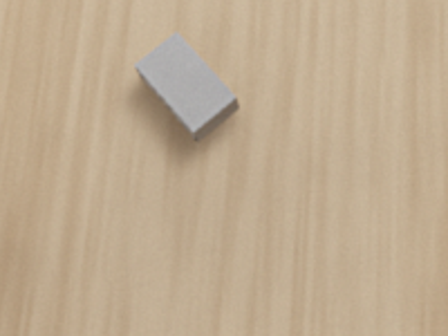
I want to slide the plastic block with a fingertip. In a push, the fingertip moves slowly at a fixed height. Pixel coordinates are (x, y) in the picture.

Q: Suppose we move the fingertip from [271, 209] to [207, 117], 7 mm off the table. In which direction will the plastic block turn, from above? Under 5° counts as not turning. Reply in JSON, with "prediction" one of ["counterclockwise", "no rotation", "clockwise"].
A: {"prediction": "no rotation"}
